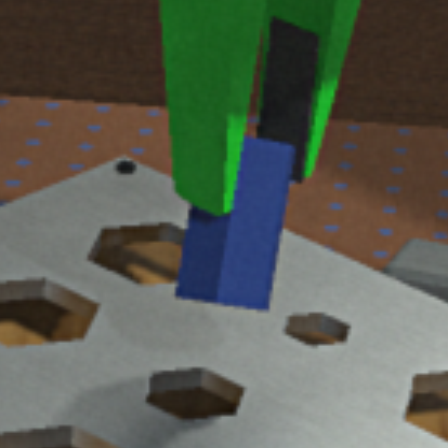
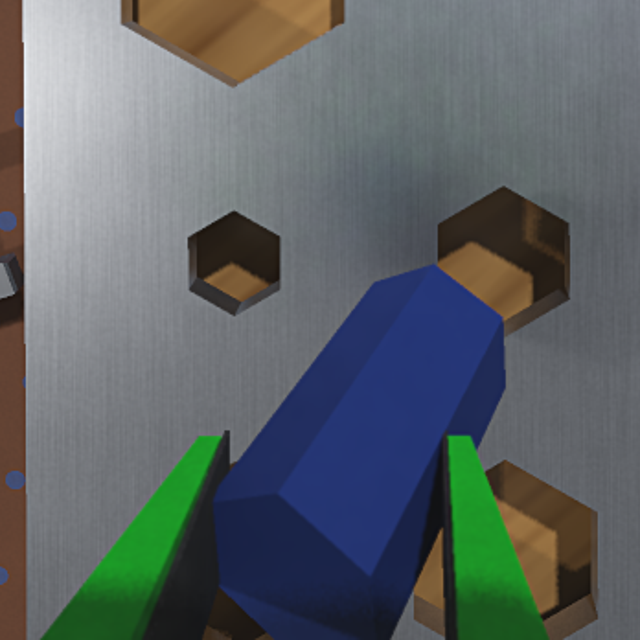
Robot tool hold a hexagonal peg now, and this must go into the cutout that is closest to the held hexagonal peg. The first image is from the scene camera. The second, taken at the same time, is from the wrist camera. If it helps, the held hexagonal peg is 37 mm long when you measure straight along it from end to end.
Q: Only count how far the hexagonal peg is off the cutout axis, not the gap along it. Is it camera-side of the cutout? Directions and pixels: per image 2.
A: No.
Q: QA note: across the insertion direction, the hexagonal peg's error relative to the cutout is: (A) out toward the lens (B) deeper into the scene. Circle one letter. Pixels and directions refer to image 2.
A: B
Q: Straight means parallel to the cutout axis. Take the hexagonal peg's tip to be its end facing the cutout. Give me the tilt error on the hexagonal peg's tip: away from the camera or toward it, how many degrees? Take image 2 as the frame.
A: Toward the camera, 12.8°
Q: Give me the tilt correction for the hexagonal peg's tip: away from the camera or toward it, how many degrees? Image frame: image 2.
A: Away from the camera, 12.8°
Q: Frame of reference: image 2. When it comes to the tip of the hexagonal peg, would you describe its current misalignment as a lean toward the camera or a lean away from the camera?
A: Toward
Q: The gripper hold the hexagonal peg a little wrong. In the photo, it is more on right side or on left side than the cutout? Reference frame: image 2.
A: Left side
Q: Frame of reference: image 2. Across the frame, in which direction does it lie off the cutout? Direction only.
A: left
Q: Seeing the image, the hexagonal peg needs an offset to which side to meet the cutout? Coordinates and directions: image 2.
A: The right
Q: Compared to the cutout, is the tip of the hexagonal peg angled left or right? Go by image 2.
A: Right.
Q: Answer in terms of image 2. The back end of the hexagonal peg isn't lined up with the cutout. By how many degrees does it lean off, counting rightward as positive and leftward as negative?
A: -27.1°
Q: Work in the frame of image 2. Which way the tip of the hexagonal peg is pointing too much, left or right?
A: It points too much to the right.
